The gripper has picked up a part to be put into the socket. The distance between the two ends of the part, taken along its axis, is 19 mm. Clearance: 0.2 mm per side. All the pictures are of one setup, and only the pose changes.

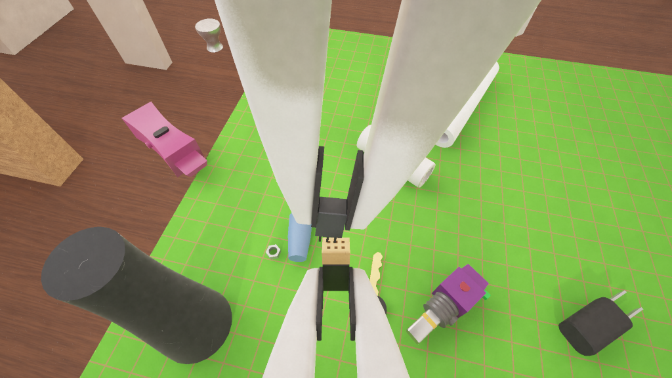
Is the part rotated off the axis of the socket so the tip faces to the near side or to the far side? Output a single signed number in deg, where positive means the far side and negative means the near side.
12

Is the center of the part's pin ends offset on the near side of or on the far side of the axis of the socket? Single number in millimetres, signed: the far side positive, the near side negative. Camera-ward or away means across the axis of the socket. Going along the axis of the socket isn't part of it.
-1.1

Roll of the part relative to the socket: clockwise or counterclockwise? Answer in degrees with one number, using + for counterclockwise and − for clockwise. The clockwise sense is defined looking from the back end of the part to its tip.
-2

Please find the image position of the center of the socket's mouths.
(335, 244)

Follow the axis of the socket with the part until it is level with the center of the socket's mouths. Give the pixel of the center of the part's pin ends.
(327, 246)

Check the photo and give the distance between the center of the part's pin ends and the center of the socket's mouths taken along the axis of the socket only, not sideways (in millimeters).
4.5 mm

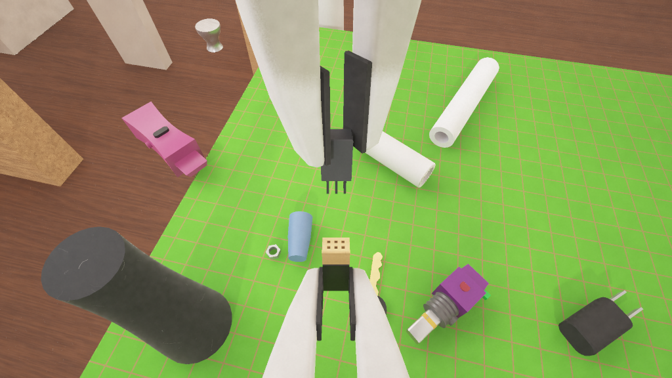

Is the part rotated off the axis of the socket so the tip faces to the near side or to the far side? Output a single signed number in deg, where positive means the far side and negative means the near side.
0

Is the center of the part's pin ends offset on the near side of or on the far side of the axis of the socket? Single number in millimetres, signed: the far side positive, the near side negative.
0.0

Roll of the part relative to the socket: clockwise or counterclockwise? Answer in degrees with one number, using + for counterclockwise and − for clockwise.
0

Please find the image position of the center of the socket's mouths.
(335, 244)

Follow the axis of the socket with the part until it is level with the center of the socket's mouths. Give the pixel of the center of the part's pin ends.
(336, 244)

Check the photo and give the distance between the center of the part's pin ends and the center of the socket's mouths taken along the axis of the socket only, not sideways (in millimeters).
24.9 mm

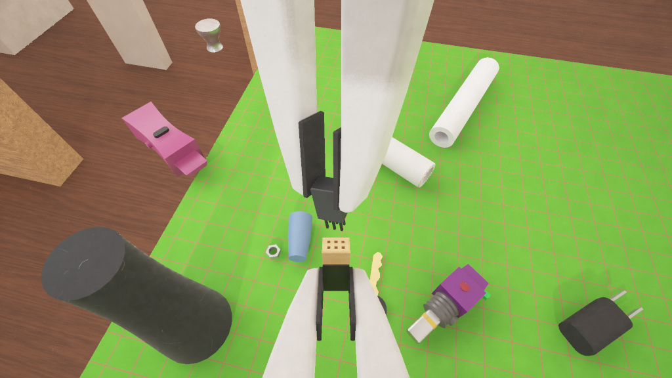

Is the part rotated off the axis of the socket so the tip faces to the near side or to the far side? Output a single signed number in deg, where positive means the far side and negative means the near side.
4

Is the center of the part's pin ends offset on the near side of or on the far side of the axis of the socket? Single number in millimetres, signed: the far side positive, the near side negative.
0.1

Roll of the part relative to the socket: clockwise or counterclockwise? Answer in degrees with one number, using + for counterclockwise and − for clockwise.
-19

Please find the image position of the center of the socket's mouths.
(335, 244)

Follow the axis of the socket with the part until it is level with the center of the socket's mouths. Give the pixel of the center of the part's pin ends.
(336, 244)

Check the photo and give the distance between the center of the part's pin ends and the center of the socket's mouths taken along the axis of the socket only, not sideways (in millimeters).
9.2 mm

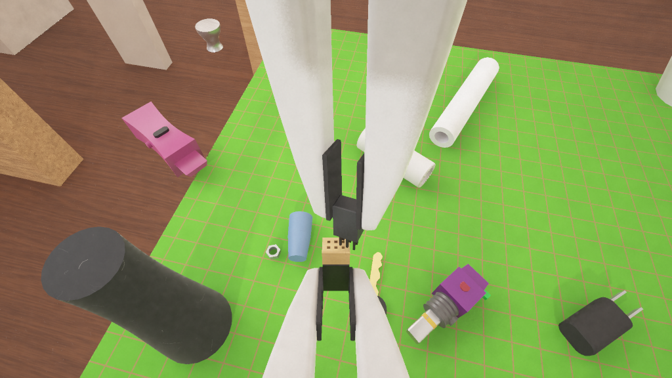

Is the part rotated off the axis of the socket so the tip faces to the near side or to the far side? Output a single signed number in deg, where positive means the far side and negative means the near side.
0

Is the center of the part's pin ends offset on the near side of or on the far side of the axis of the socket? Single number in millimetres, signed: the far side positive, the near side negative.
-0.3

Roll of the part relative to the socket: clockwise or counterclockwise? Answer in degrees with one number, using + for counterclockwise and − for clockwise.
-24

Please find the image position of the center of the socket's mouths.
(335, 244)

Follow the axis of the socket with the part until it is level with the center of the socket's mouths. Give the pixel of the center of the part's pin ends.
(348, 245)

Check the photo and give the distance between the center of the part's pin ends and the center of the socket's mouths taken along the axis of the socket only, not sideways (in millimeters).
0.5 mm

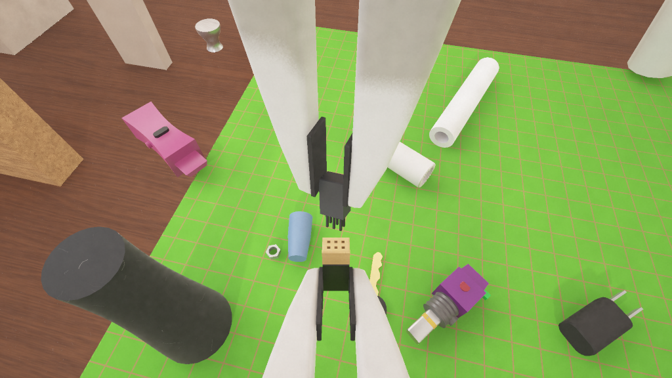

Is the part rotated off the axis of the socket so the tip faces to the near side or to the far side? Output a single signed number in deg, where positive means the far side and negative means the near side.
-9

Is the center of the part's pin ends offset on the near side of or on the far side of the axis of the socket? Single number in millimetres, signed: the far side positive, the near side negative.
2.8

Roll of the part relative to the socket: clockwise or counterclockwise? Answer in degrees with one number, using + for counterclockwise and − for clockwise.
-26

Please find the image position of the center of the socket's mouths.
(335, 244)

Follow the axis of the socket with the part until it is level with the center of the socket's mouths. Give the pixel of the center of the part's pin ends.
(335, 238)

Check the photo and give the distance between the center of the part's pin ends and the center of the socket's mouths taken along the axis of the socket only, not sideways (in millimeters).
6.3 mm

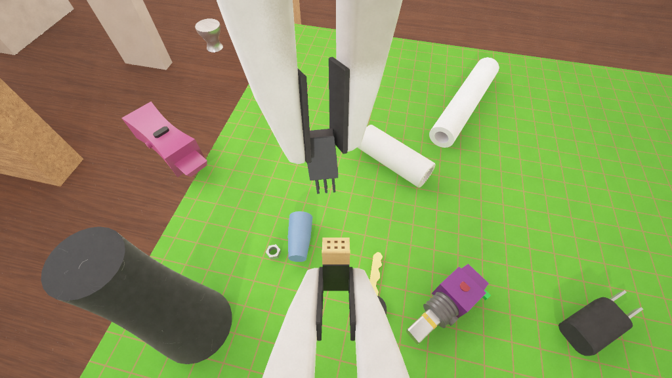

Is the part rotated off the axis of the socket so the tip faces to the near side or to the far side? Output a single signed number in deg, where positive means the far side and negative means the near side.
-7

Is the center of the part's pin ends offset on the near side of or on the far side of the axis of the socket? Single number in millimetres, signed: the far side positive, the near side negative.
3.3

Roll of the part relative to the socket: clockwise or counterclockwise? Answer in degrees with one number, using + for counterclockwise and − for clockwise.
2

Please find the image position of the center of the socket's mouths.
(335, 244)

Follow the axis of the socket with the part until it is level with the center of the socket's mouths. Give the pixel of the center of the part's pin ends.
(327, 237)

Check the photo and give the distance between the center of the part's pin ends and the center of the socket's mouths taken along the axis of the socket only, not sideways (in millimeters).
22.2 mm

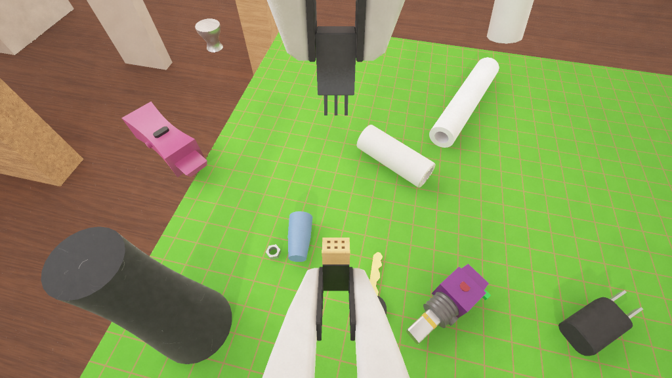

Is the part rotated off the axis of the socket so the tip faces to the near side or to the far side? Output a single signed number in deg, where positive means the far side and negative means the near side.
0

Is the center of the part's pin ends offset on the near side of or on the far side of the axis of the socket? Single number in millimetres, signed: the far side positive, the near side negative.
0.0

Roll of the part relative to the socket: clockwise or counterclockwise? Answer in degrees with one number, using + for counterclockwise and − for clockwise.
0

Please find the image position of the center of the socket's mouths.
(335, 244)

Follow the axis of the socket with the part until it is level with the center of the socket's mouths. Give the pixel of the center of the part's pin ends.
(335, 244)

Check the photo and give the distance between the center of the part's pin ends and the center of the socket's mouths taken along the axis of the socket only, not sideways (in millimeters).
50.6 mm

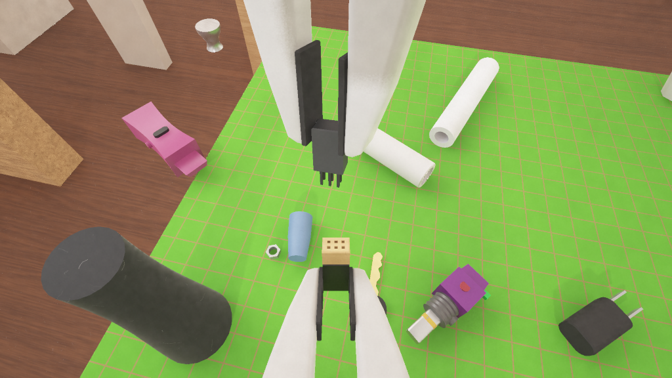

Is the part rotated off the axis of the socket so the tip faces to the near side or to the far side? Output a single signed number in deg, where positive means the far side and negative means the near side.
0

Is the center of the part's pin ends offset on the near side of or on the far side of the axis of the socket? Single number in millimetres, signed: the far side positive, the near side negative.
0.6

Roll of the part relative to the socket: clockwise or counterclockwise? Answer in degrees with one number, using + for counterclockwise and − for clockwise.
-14

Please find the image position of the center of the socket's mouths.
(335, 244)

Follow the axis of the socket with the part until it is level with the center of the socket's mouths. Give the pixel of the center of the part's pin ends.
(331, 243)

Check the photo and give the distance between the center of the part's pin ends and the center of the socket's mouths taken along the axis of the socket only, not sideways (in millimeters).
27.3 mm
